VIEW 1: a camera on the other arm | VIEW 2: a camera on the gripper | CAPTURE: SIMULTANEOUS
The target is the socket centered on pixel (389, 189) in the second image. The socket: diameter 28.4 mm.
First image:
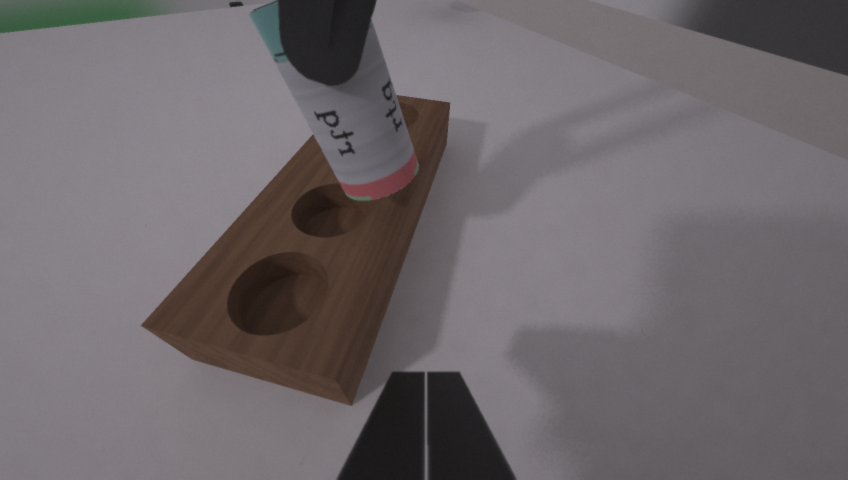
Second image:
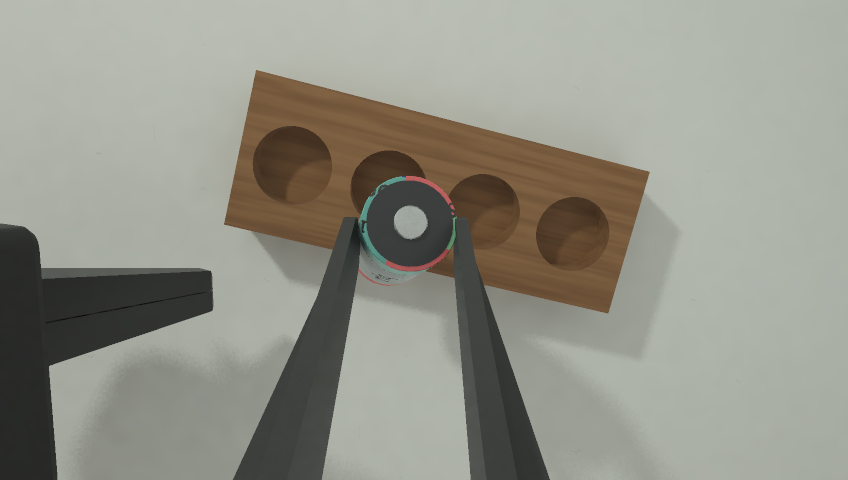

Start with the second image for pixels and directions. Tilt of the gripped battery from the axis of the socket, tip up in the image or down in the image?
down
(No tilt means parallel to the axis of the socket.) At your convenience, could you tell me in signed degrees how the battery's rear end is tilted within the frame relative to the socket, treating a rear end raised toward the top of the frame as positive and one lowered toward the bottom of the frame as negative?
+17°
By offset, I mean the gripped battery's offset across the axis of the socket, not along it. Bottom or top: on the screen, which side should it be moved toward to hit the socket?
top
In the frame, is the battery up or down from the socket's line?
It's down from the line in the frame.
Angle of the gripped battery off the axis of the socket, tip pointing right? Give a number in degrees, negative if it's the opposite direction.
-6
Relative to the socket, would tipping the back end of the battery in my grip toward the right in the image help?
No
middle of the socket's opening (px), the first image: (331, 208)
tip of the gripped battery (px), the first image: (381, 176)
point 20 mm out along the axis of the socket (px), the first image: (318, 162)
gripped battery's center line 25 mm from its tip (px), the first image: (349, 101)
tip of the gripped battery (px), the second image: (388, 248)
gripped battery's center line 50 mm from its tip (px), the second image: (410, 222)
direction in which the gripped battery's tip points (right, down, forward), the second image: [-0.17, 0.15, 0.97]
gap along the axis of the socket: 15 mm
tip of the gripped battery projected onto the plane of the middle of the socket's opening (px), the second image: (388, 242)
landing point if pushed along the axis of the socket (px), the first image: (384, 210)
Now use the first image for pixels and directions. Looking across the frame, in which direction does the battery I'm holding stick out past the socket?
To the right.
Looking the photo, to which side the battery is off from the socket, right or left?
Right
